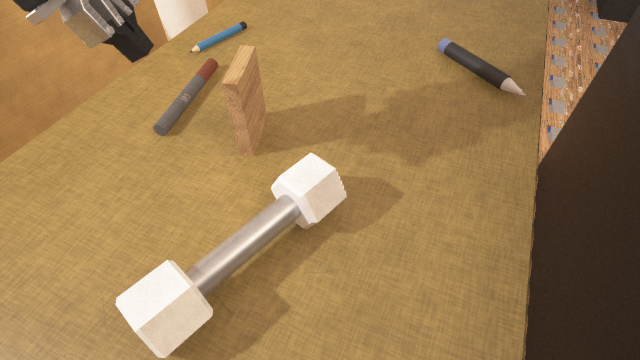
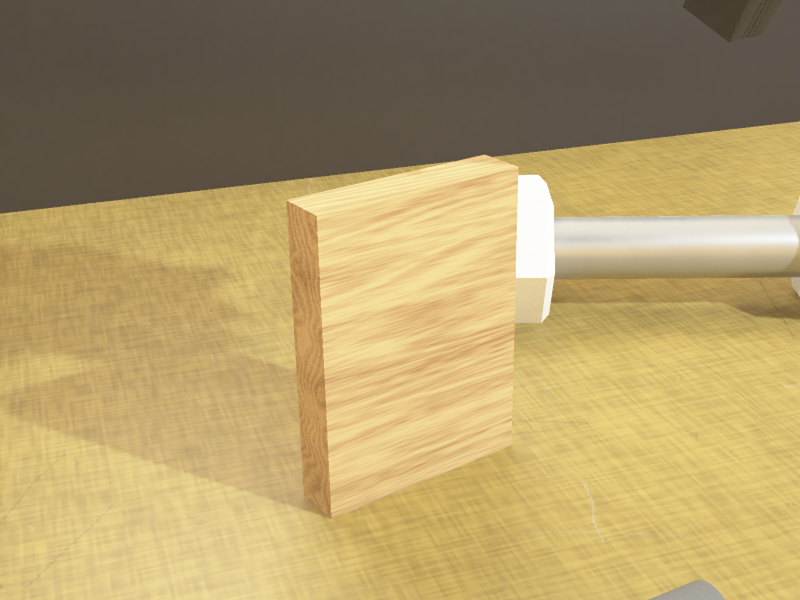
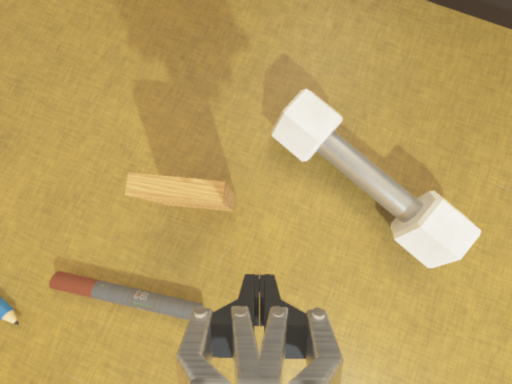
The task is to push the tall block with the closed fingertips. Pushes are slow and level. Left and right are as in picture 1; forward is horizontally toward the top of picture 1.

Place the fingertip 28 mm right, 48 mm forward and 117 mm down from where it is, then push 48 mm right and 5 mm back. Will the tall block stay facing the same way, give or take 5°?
No.
